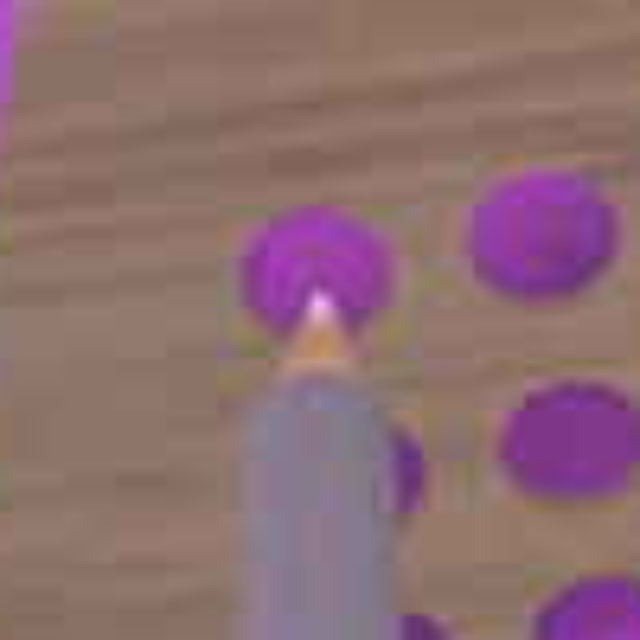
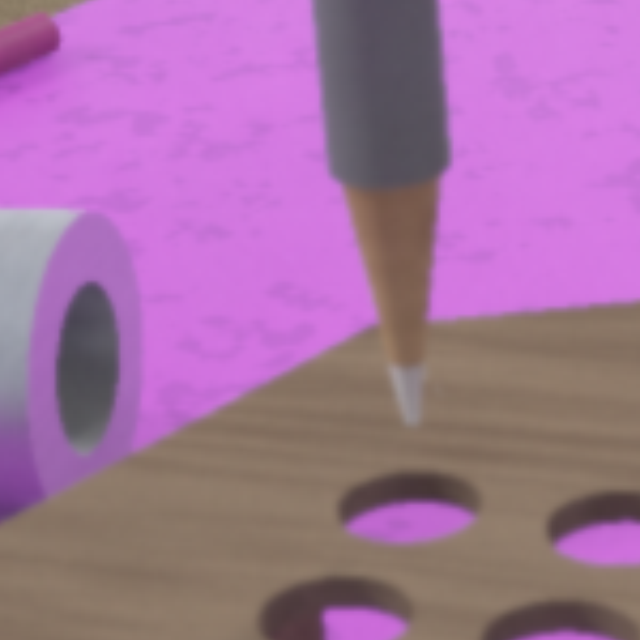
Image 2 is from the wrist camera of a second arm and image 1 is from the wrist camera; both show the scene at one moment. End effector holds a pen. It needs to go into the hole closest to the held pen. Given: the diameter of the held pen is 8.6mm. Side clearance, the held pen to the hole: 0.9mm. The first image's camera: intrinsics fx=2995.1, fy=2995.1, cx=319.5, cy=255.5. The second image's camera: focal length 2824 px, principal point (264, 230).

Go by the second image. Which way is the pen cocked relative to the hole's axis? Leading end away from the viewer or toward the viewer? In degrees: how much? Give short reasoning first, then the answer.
If it were straight, the pen would be seen about 64° from end-on
It's seen about 63° from end-on
Its back end leans 64 - 63 = 1° toward the viewer, so its leading end points away from the viewer
=> 1 degree away

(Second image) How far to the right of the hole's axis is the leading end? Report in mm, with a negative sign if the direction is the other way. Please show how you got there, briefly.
Leading end at (412, 422), hole at (409, 505)
Gap along the axis ≈ 6.1 mm
Pushed straight in, it lands at (419, 499)
Its miss has a component of 10.7 px to the right
Scale that way ≈ 14.04 px/mm
Offset = 10.7 / 14.04 = 0.8 mm
=> 0.8

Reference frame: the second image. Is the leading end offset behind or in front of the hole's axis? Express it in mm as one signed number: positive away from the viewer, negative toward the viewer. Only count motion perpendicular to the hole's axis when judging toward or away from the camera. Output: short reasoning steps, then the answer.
The second image: leading end at (412, 422), hole at (409, 505)
The first image: leading end at (321, 301), hole at (317, 279)
Let g be the gap along the axis, d the offset away from the second image's camera, and s the offset to the right in the second image
s ≈ 0.8 mm
In the second image it looks 5.8 mm out along the axis: 0.88 g + 0.47 d = 5.8
In the first image it looks 1.4 mm out along the axis: 0.39 g - 0.79 d - 0.47 s = 1.4
Solving: g = 6.2 mm, d = 0.8 mm
=> 0.8

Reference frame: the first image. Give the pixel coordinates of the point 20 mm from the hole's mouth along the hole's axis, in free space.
(316, 406)

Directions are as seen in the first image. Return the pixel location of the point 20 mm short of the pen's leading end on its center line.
(320, 436)

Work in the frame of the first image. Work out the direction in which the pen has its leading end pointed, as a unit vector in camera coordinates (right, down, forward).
[0.00, -0.39, 0.92]

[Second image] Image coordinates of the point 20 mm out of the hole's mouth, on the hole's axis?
(386, 247)

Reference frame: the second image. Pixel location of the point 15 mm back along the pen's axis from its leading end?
(395, 227)

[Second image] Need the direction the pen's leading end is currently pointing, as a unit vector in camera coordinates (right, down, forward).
[0.10, 0.92, 0.38]

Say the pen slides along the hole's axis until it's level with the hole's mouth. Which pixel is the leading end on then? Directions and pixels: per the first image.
(321, 265)
